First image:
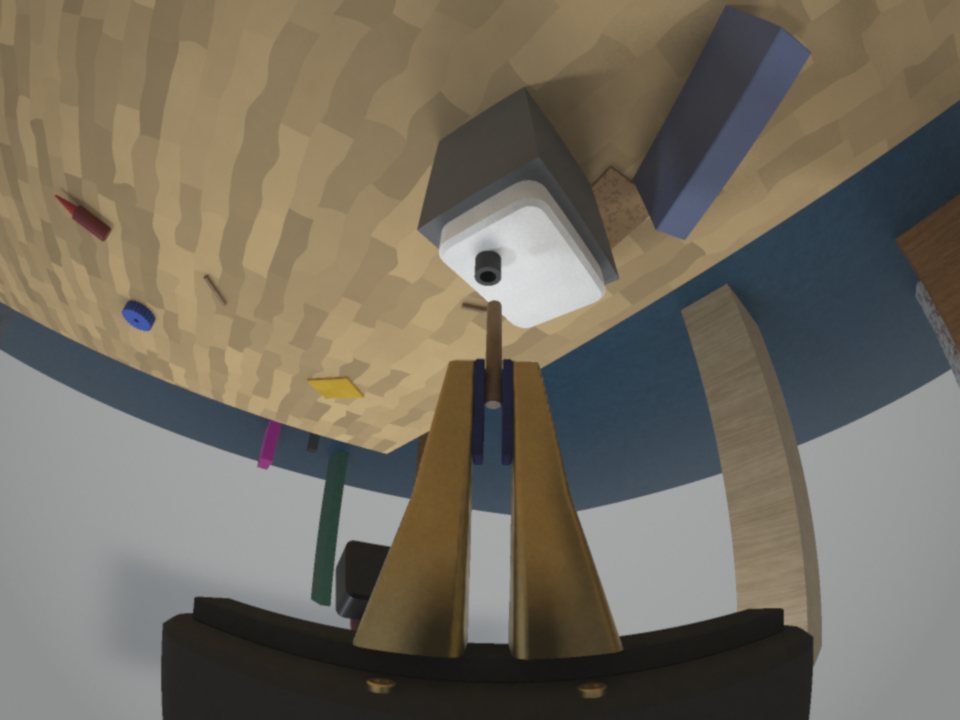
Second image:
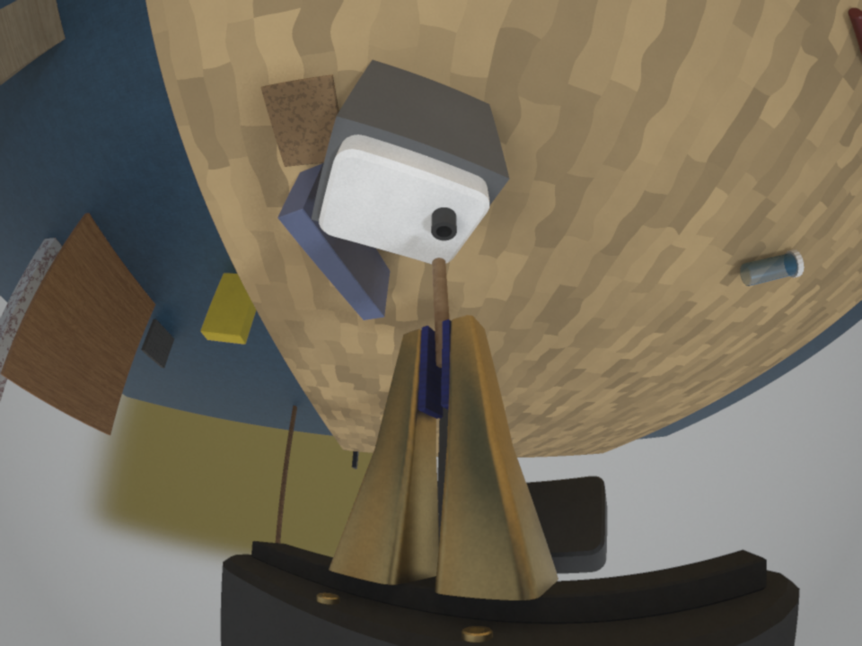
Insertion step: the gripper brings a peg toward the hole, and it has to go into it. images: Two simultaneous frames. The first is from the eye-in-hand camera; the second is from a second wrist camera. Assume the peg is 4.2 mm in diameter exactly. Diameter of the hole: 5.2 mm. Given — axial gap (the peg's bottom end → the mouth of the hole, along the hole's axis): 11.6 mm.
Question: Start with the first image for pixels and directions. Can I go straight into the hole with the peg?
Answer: No. Tilt the peg's rear end 7 degrees to the far side, pivoting on its tip. Shift the peg 2.1 mm left and 0.5 mm to the far side. Then push it straight in.
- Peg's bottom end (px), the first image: (494, 304)
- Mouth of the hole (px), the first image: (487, 276)
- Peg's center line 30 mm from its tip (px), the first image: (493, 391)
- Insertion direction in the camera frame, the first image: [0.03, -0.85, 0.53]
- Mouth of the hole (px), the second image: (444, 231)
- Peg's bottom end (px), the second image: (438, 261)
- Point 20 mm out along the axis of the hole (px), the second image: (443, 279)
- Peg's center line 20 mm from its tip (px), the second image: (441, 319)
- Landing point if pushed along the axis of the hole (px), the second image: (439, 234)
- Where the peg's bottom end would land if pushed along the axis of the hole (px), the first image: (494, 275)
